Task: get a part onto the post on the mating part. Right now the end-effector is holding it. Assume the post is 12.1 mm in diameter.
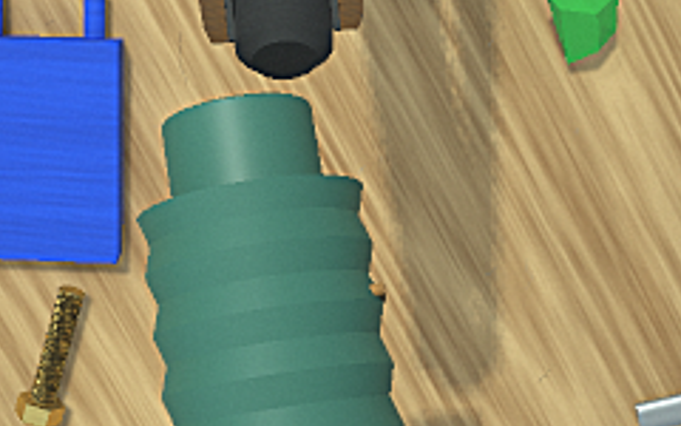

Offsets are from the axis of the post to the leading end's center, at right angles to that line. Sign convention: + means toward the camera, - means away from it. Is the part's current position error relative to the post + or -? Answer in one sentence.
The error is -.

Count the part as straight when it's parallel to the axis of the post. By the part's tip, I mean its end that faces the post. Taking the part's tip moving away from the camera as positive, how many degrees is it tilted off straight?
-18°

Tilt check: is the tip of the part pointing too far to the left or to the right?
left

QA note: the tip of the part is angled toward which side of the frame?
Left

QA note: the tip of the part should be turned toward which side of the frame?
Right

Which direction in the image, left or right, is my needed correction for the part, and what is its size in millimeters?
Right, 6.2 mm

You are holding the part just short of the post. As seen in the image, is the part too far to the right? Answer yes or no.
No
